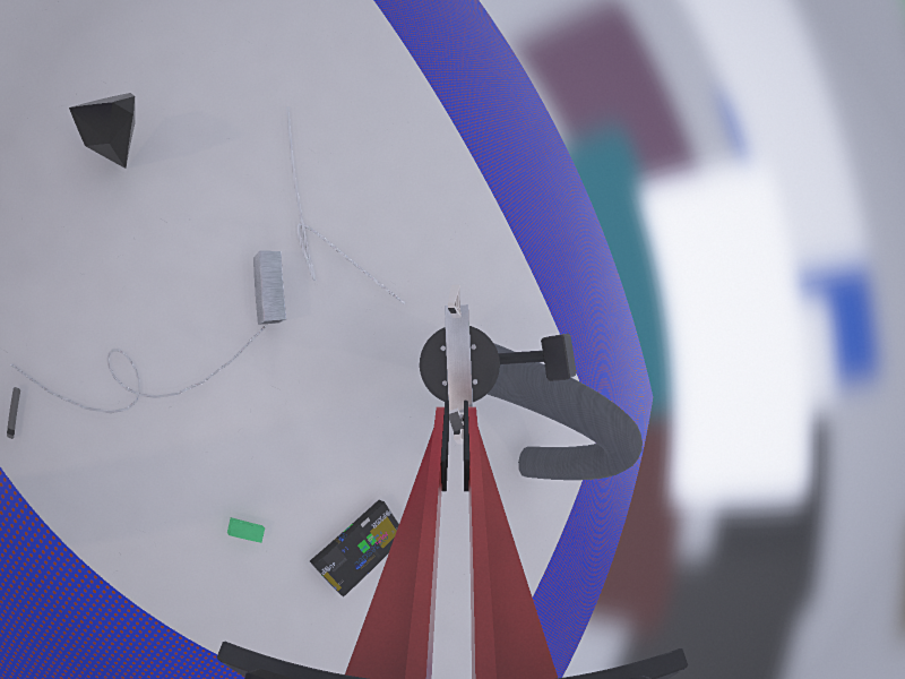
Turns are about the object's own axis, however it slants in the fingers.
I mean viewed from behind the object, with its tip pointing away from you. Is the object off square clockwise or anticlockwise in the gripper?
anticlockwise
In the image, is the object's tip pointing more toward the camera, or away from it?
away
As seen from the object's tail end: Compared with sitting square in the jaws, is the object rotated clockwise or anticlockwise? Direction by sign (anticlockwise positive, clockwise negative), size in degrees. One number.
20
